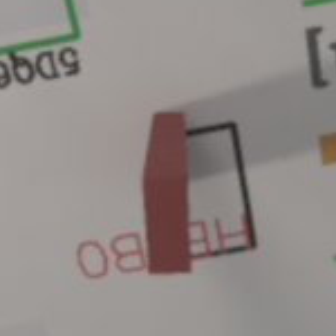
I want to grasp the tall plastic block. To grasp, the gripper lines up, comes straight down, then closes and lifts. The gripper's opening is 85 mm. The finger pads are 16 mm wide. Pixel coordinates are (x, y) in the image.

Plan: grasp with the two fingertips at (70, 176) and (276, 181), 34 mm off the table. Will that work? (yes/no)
yes
